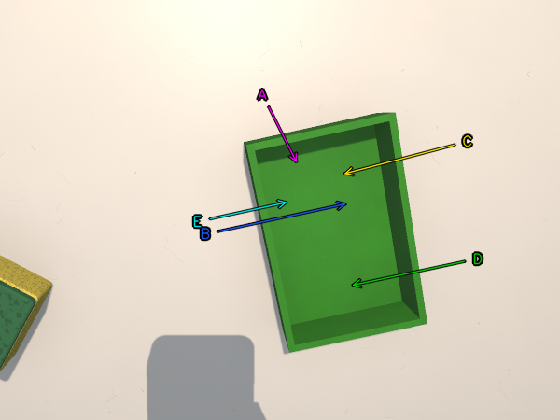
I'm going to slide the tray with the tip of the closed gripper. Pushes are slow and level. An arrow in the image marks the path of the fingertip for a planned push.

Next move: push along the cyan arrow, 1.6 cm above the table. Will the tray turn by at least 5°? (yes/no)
yes
